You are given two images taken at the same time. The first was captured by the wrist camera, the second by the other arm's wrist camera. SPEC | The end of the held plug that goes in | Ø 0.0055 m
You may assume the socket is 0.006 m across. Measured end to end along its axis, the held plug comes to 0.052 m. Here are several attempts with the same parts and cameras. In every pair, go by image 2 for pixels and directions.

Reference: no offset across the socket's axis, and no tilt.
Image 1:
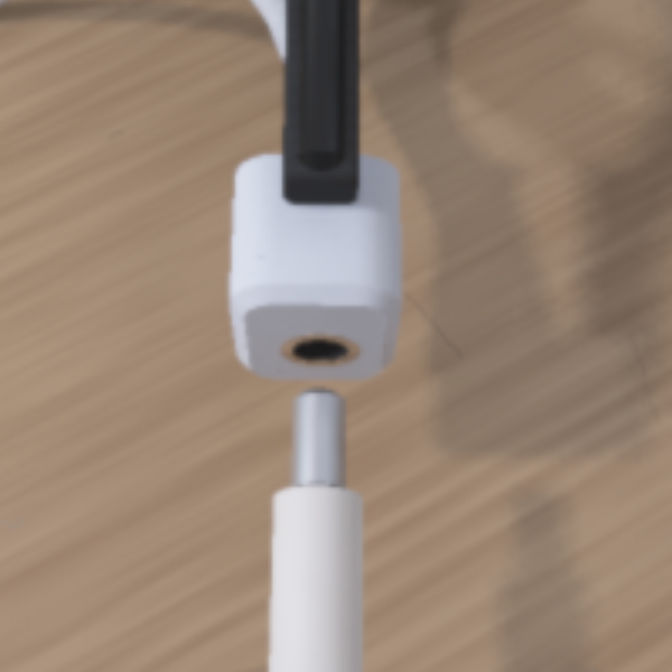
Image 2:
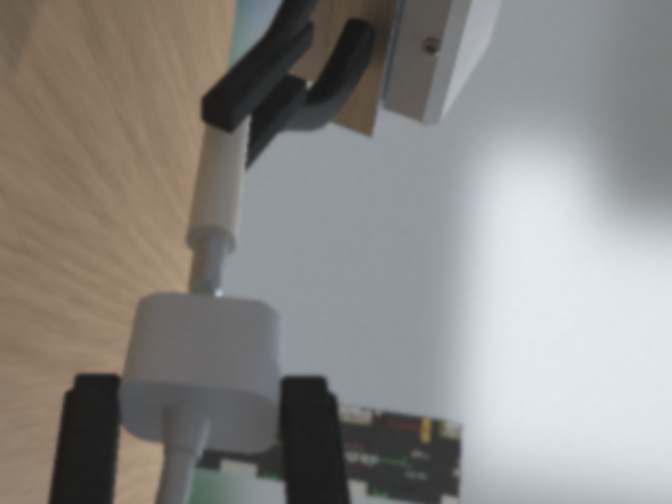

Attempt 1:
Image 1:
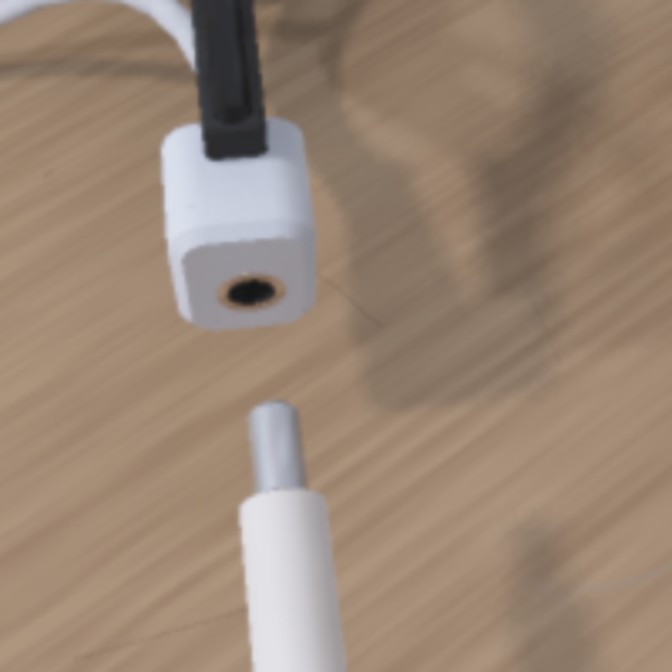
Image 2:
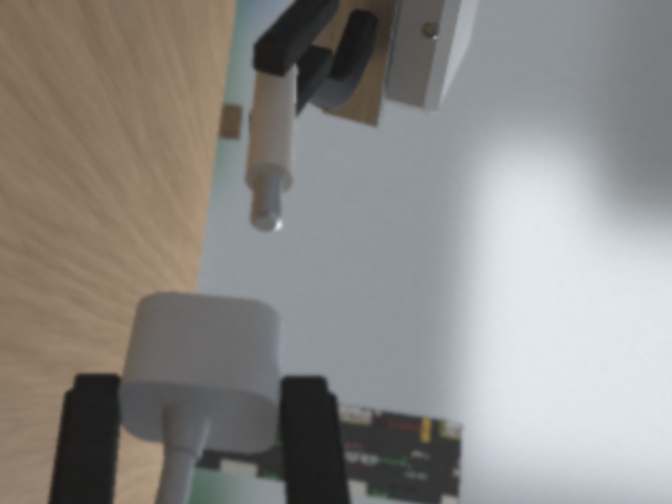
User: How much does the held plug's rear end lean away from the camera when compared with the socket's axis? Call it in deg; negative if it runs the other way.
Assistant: 0
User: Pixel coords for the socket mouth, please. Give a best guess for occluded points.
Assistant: (200, 320)

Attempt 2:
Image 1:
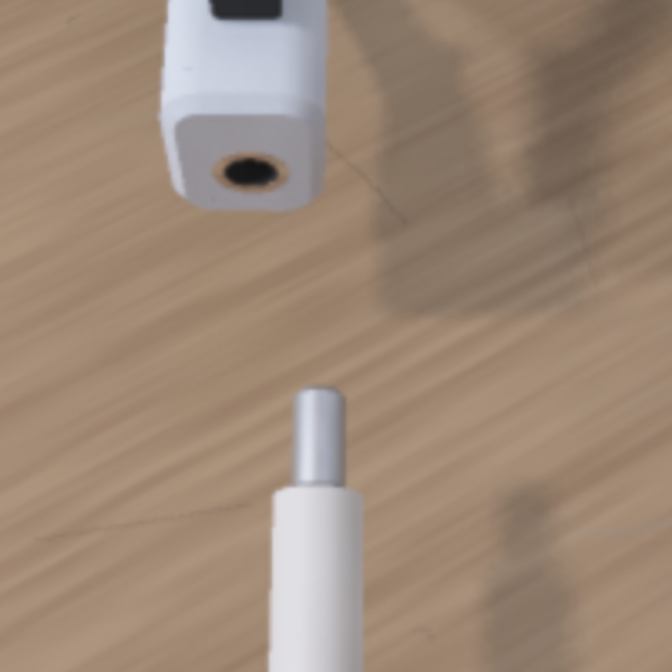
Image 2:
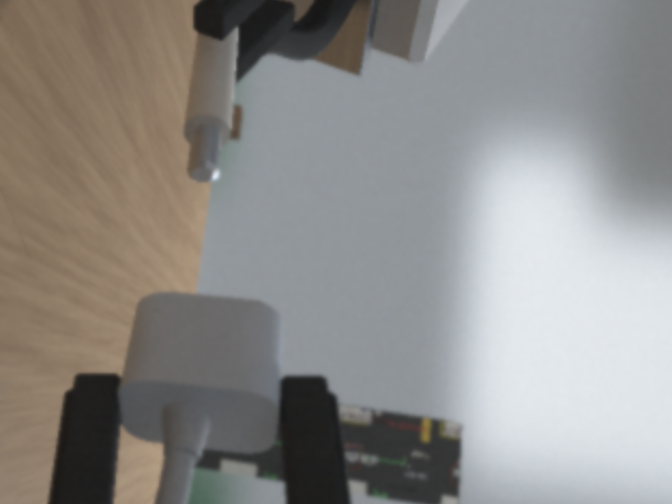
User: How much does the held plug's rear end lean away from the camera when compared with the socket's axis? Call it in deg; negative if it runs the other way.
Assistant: 0
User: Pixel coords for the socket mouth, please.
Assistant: (200, 320)

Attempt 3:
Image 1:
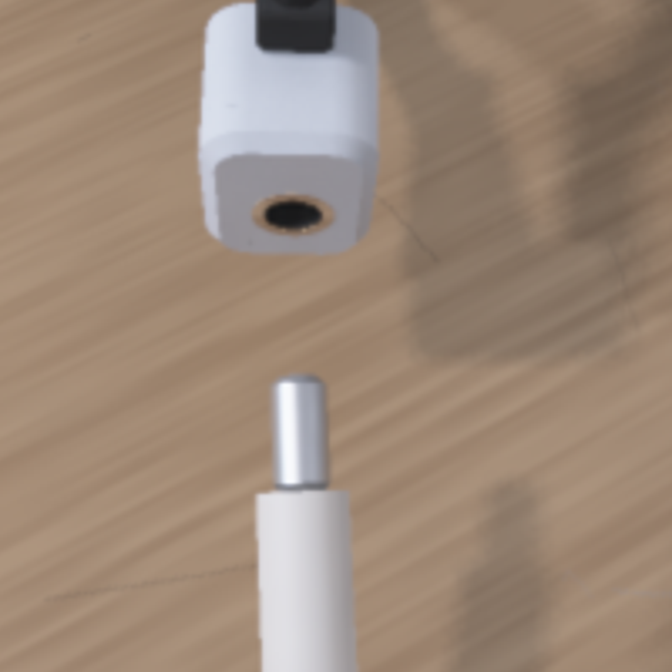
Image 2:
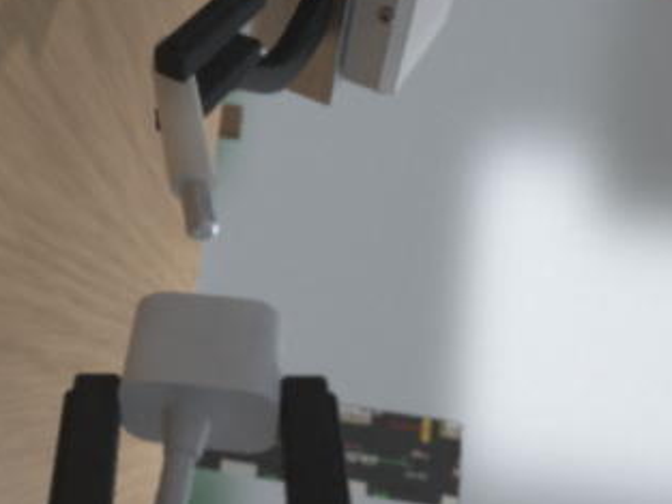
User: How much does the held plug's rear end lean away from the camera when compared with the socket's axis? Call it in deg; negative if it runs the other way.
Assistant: -2
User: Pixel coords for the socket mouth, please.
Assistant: (200, 320)

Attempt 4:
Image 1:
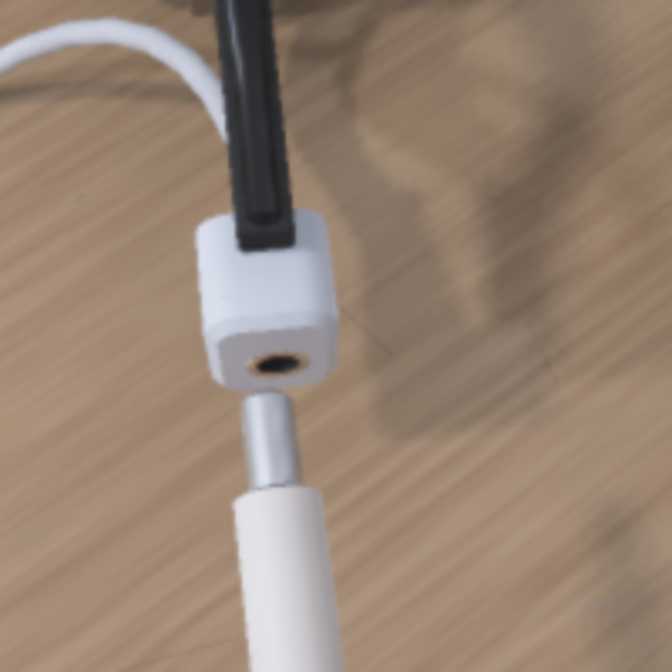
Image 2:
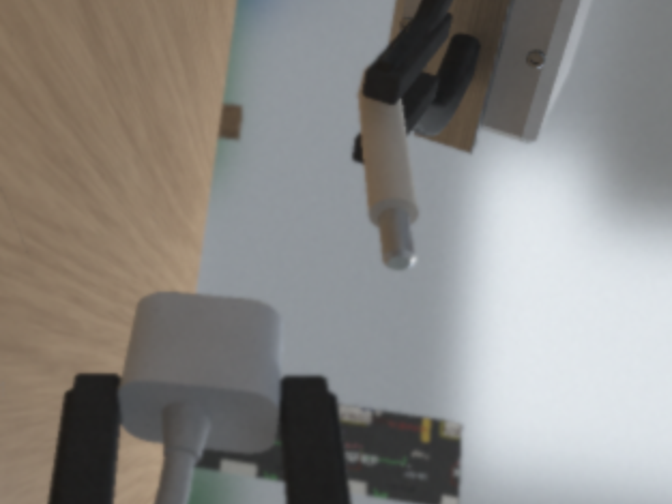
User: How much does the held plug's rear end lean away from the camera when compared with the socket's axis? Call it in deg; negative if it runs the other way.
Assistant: -1
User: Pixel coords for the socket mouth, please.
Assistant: (200, 320)
